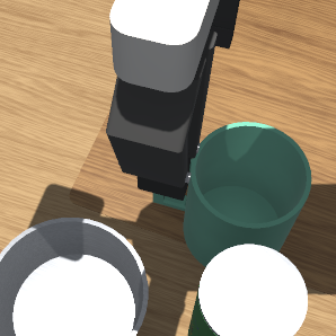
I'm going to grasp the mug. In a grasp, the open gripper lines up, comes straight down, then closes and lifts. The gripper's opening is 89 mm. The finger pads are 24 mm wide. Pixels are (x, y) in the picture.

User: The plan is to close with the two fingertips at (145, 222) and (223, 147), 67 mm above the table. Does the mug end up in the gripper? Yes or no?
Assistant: No
